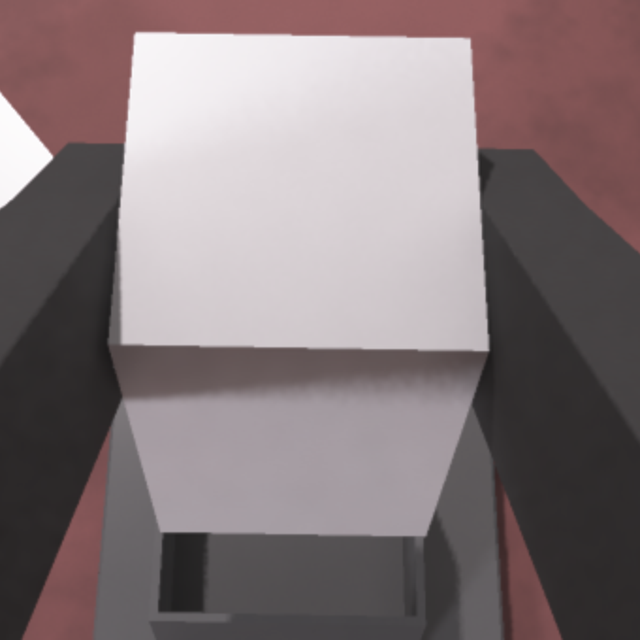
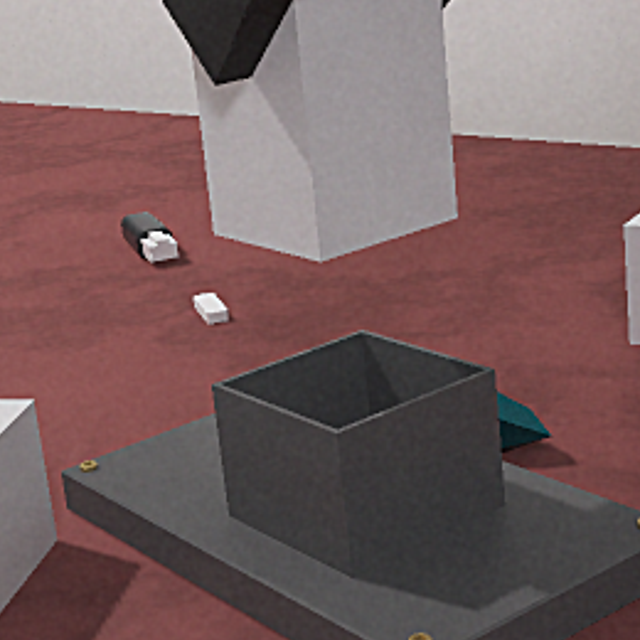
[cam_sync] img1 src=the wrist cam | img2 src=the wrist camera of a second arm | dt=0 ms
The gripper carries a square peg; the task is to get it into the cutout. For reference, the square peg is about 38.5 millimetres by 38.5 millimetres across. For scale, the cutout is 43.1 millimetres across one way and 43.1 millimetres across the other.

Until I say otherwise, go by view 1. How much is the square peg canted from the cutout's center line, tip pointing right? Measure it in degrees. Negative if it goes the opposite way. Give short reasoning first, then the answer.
Tip at [294, 407]
50 mm back along its center line: [298, 261]
If it were straight, that would be at [297, 258]
The difference has a component of 1.4 px right
At about 8.32 px/mm, that's 1.4 / 8.32 = 0.2 mm
Its top leans asin(0.2 / 50) = 0° that way
So: 0
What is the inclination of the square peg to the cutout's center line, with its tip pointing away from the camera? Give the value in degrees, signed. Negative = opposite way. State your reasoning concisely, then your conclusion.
Tip at [294, 407]
50 mm back along its center line: [298, 261]
If it were straight, that would be at [297, 258]
The difference has a component of 2.5 px towards the camera
At about 7.46 px/mm, that's 2.5 / 7.46 = 0.3 mm
Its top leans asin(0.3 / 50) = 0° that way
So: 0
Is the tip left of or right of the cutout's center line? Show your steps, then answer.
Tip at [294, 407], cutout at [289, 487]
Gap along the axis ≈ 35.3 mm
Pushed straight in, it lands at [293, 480]
Its miss has a component of 4.1 px right
Scale that way ≈ 5.75 px/mm
Offset = 4.1 / 5.75 = 0.7 mm
So: right
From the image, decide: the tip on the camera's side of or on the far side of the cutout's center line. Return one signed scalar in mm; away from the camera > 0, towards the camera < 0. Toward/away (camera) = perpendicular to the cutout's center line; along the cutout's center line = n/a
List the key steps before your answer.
View 1: tip at [294, 407], cutout at [289, 487]
View 2: tip at [333, 226], cutout at [350, 376]
Let g be the gap along the axis, d the offset away from view 1's camera, and s the offset to the right in view 1
s ≈ 0.7 mm
In view 1 it looks 11.8 mm out along the axis: 0.3 g + 0.95 d = 11.8
In view 2 it looks 33.6 mm out along the axis: 0.94 g + 0.28 d + 0.22 s = 33.6
Solving: g = 35.2 mm, d = 1.3 mm
So: 1.3
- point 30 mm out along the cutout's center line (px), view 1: [289, 427]
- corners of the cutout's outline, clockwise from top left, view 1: [172, 369], [410, 373], [417, 616], [157, 612]
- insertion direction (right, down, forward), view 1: [0.00, 0.50, 0.87]
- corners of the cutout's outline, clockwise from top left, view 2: [219, 384], [361, 332], [486, 369], [337, 429]
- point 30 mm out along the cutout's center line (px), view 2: [337, 250]
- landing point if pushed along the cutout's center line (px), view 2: [349, 374]
